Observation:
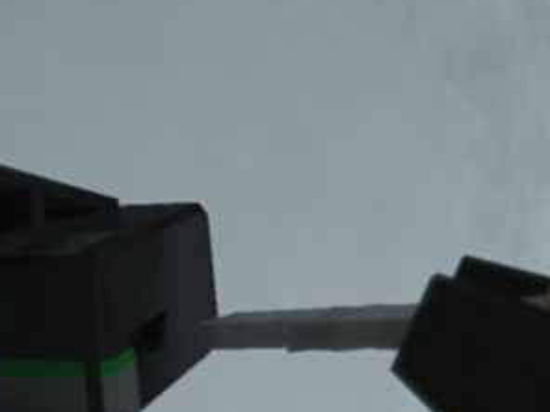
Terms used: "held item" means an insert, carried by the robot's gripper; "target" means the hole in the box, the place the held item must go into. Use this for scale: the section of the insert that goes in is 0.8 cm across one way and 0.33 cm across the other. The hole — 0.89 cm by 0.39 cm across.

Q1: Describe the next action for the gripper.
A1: Swing the insert's rear end 10.5° away from the viewer, pivoting on its leading end. Twist it 9.3° anticlockwise, as seen from its rear end. Move the insert 0.6 mm toward the bottom of the picture and 2.6 mm toward the viewer. Then push it straight in.
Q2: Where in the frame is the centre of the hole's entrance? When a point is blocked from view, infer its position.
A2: [150, 336]
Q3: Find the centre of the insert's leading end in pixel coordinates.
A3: [215, 331]
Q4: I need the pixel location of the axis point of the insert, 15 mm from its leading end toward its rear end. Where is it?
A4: [319, 328]
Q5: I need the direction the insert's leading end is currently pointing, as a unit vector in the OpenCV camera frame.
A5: [-0.90, 0.17, 0.41]
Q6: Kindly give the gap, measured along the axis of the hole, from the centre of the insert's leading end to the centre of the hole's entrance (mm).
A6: 7.4
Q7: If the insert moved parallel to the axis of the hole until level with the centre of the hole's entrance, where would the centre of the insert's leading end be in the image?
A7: [161, 331]
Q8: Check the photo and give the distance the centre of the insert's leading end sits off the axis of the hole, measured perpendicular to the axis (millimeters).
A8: 2.7
